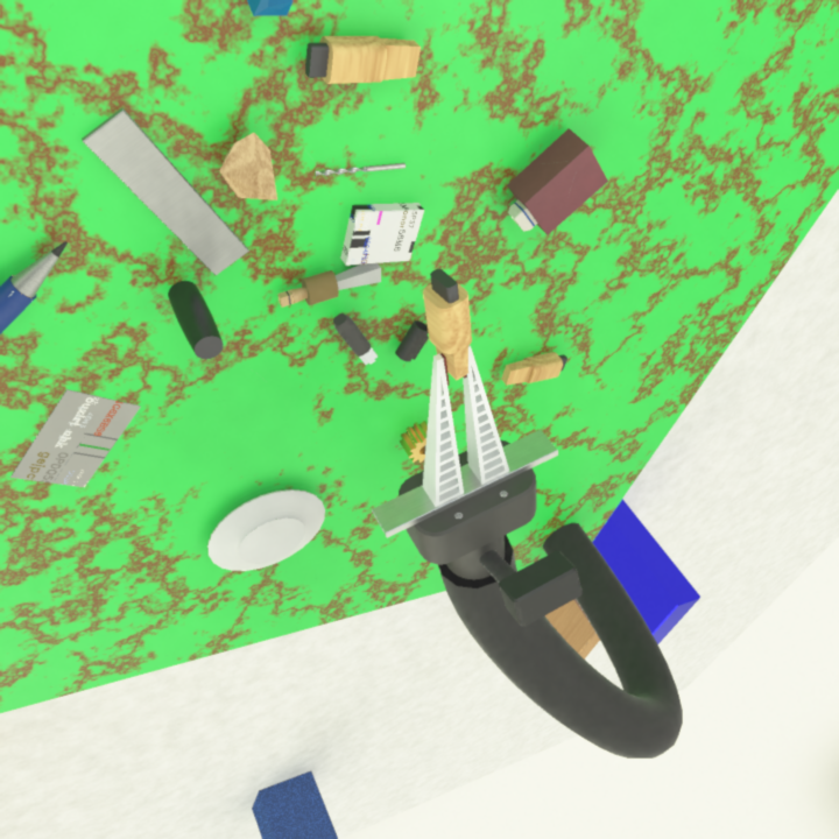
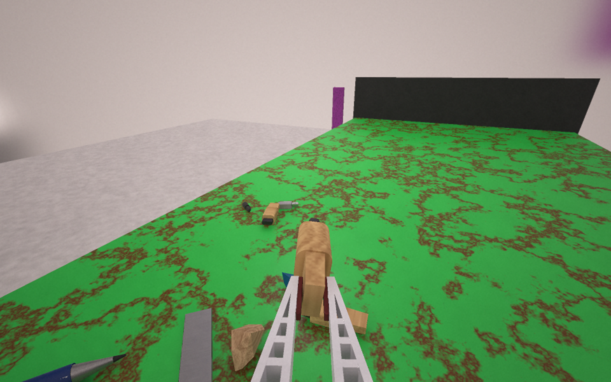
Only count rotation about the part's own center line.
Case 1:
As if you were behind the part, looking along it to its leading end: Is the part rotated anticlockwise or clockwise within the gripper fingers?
Clockwise
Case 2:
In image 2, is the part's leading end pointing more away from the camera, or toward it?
Away
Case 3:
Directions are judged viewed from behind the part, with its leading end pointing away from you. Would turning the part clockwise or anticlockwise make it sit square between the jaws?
Anticlockwise
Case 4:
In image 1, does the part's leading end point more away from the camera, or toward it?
Toward
